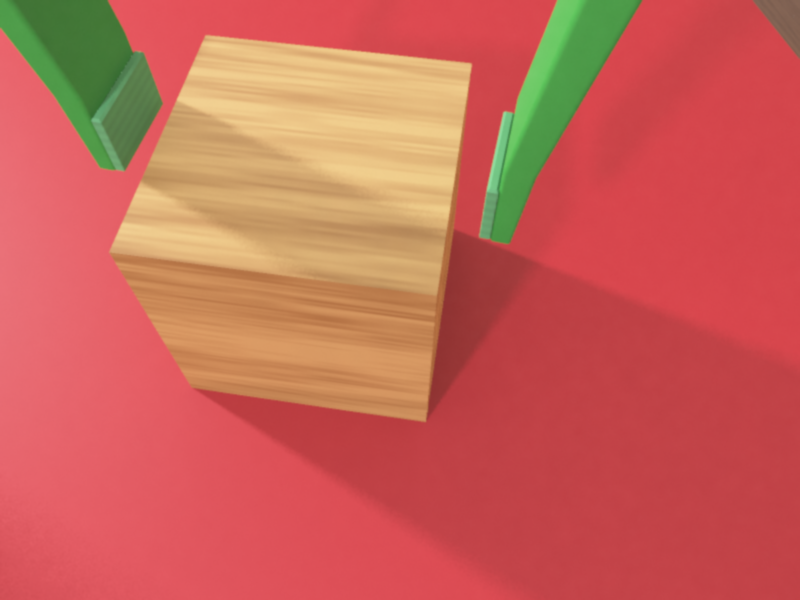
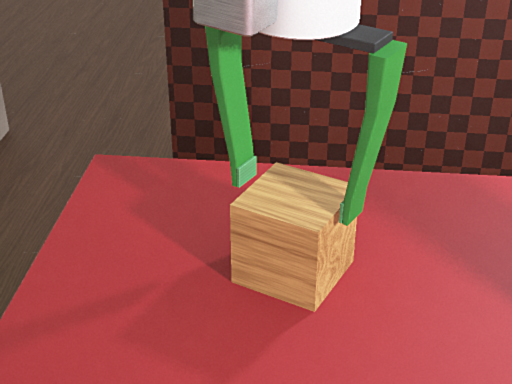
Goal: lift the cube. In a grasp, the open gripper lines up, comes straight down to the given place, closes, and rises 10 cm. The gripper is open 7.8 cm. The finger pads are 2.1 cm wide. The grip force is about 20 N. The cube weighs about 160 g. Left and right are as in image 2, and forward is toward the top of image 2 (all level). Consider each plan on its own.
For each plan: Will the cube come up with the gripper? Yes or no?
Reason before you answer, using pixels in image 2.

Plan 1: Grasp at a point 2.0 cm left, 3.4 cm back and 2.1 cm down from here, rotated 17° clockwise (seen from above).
Open fingertips: (229, 226) and (305, 281)
Their height above the table: 4.1 cm
Way in: clear.
The fingers overlap it by 2.4 cm from their tips.
They meet a corner or a slope.
That's too steep for friction to hold.
Answer: No

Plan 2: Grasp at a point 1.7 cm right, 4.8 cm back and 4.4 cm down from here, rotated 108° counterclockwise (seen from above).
Open fingertips: (311, 331) and (334, 258)
Their height above the table: 1.8 cm
Way in: a finger hits the cube at (344, 202).
Answer: No

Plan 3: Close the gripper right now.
Open fingertips: (248, 181) and (346, 215)
Their height above the table: 6.1 cm
Way in: clear.
The fingers overlap it by 0.4 cm from their tips.
Width at the pads: 6.6 cm
Once gripped, the pads press on it head-on.
Weight: about 160 g
Center of mass: (294, 234), 0.2 cm horizontally from the middle of where it's gripped
The pads can hold that.
Answer: Yes

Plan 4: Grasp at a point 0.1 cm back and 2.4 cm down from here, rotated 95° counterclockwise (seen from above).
Open fingertips: (268, 258) and (318, 202)
Their height above the table: 3.7 cm
Way in: clear.
The fingers overlap it by 2.8 cm from their tips.
Width at the pads: 6.4 cm
Once gripped, the pads press on it head-on.
Weight: about 160 g
Center of mass: (294, 234), 0.1 cm horizontally from the middle of where it's gripped
The pads can hold that.
Answer: Yes

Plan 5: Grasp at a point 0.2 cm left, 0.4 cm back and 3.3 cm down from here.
Open fingertips: (245, 224) and (341, 260)
Their height above the table: 2.8 cm
Way in: clear.
The fingers overlap it by 3.7 cm from their tips.
Width at the pads: 6.6 cm
Once gripped, the pads press on it head-on.
Weight: about 160 g
Center of mass: (294, 234), 0.3 cm horizontally from the middle of where it's gripped
The pads can hold that.
Answer: Yes

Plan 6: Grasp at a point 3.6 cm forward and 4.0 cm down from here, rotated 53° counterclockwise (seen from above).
Open fingertips: (243, 227) and (340, 207)
Their height above the table: 2.1 cm
Way in: clear.
The fingers overlap it by 4.4 cm from their tips.
They meet a corner or a slope.
That's too steep for friction to hold.
Answer: No
